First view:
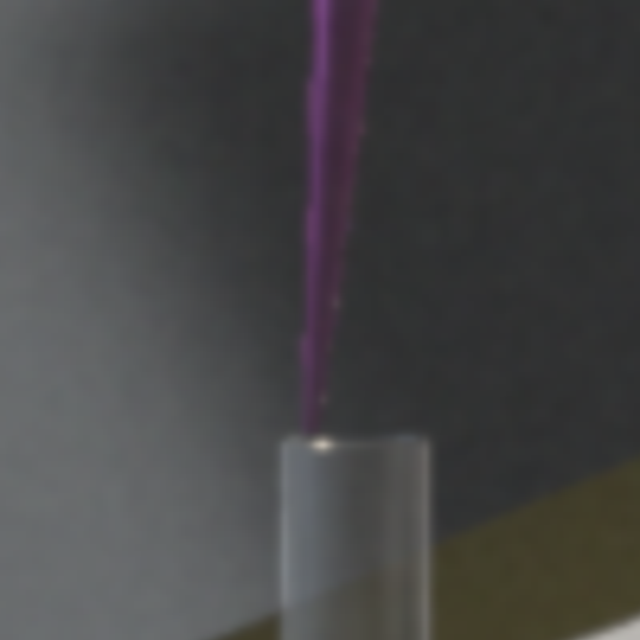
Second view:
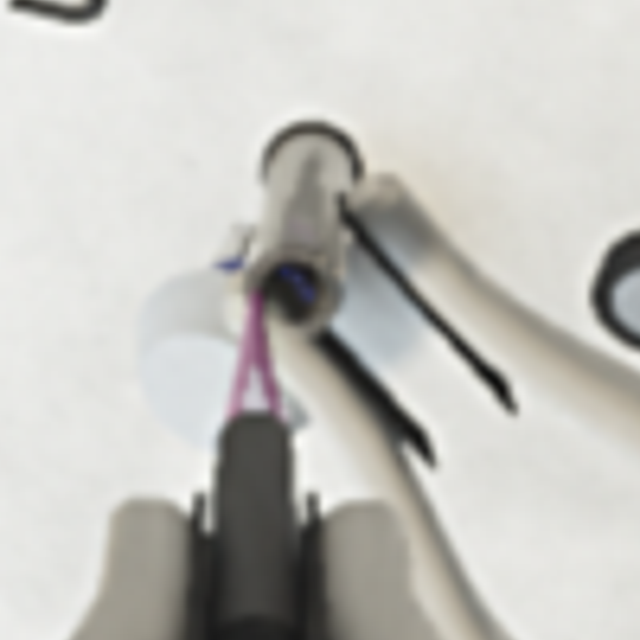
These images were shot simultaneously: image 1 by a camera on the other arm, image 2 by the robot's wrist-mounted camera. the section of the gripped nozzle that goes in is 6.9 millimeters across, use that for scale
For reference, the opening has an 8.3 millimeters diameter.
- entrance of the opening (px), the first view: [355, 439]
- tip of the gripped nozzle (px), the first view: [311, 436]
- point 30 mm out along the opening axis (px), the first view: [355, 54]
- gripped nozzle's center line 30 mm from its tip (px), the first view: [341, 57]
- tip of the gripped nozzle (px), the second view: [254, 295]
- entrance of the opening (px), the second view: [291, 293]
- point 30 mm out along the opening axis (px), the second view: [276, 383]
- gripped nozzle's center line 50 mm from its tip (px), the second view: [254, 436]
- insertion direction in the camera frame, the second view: [0.10, -0.38, 0.92]
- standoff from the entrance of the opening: 0 mm
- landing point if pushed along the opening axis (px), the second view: [254, 294]
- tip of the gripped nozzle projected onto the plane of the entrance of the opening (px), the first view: [311, 438]
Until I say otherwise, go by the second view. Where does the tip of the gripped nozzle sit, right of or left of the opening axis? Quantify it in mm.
left, 4 mm
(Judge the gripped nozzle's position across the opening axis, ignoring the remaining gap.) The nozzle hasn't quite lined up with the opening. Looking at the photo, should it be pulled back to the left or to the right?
It should be pulled back to the right.
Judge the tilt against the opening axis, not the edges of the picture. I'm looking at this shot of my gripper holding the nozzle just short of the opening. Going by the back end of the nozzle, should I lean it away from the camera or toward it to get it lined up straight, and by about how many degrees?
Away from the camera, 3°
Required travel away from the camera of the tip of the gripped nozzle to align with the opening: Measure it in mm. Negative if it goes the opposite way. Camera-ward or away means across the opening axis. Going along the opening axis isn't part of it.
-1
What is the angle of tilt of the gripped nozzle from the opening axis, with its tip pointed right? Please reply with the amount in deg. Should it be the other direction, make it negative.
-3
